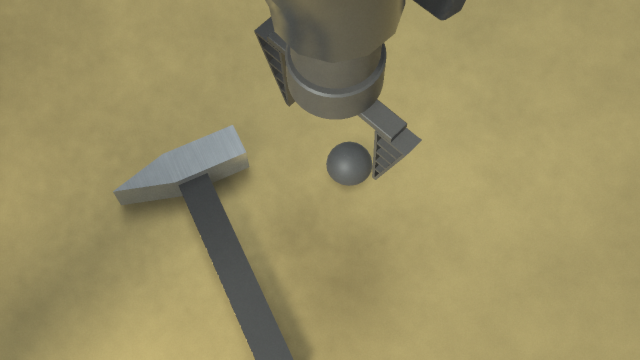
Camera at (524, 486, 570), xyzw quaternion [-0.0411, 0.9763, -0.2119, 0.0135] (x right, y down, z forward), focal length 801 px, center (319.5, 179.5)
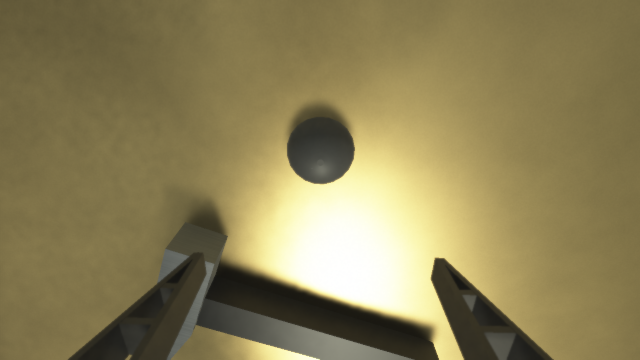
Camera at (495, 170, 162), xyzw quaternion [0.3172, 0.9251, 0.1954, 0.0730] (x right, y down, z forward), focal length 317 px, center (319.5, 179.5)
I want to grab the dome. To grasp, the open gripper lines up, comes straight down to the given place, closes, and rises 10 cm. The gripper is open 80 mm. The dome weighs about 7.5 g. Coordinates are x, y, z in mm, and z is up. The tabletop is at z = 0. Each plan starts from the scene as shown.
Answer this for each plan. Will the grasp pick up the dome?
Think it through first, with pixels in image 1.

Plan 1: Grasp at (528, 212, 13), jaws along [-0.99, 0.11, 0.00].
Open fingertips: (301, 148) and (403, 165)
Their height above the table: 13 mm
Way in: clear.
The fingers overlap it by 5 mm from their tips.
They meet a corner or a slope.
That's too steep for friction to hold.
Answer: No.

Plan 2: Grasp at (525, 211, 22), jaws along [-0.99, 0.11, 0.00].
Open fingertips: (304, 142) and (407, 160)
Their height above the table: 22 mm
Way in: clear.
Between the pads: nothing. They close 3 mm short of it.
Answer: No.
